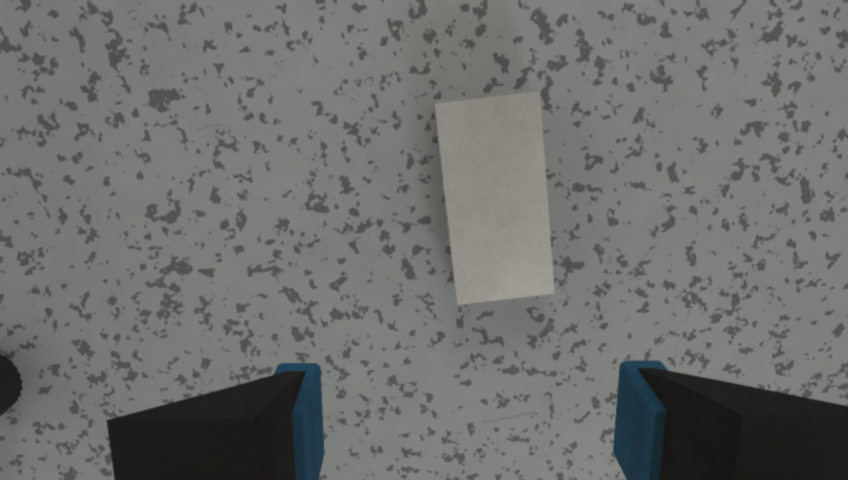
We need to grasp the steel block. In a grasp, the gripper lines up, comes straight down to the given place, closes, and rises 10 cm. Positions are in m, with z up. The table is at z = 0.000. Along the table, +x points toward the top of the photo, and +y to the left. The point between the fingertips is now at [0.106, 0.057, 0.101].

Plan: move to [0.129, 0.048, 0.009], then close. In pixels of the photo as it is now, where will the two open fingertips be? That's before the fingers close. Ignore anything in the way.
[386, 198] and [566, 197]

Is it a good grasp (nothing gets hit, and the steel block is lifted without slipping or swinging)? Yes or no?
Yes

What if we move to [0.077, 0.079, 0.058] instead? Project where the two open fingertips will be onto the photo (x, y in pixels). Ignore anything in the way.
[261, 430] and [476, 428]
